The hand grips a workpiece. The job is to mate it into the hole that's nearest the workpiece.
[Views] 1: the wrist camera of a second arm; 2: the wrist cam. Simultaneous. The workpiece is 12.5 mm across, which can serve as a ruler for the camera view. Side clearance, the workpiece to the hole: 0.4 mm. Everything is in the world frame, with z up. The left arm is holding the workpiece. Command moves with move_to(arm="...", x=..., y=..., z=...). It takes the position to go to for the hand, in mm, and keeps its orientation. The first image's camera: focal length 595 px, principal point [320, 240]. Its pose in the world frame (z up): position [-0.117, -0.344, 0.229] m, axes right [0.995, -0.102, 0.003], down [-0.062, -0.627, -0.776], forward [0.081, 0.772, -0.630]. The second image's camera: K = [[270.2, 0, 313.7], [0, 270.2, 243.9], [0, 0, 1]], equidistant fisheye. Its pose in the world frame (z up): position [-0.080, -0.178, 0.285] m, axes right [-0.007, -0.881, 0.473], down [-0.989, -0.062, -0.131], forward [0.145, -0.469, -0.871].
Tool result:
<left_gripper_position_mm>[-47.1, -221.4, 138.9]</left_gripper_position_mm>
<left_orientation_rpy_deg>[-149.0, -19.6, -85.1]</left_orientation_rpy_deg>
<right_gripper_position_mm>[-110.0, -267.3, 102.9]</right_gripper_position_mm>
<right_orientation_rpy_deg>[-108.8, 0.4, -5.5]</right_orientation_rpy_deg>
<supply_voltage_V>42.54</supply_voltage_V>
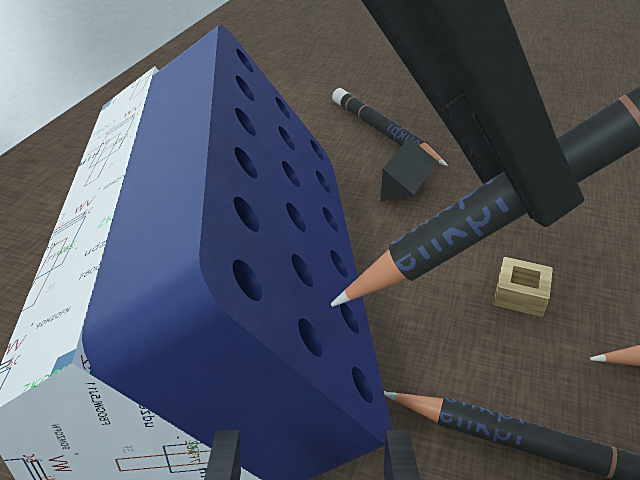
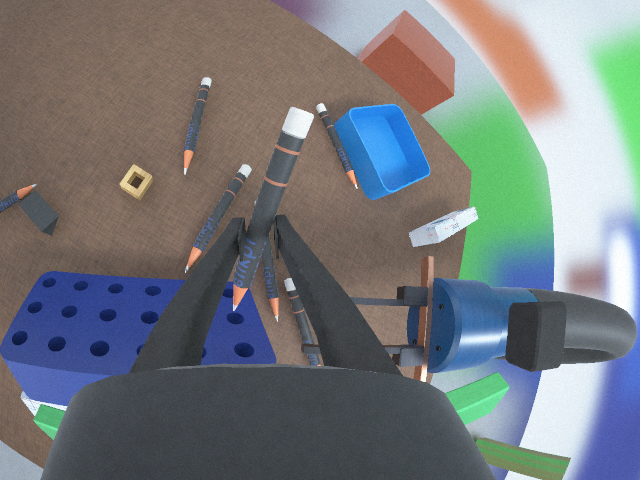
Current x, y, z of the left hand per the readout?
[-47.1, -221.4, 138.9]
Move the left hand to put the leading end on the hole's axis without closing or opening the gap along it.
move_to(arm="left", x=-44.4, y=-224.6, z=134.9)
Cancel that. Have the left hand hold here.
move_to(arm="left", x=-47.1, y=-221.4, z=138.9)
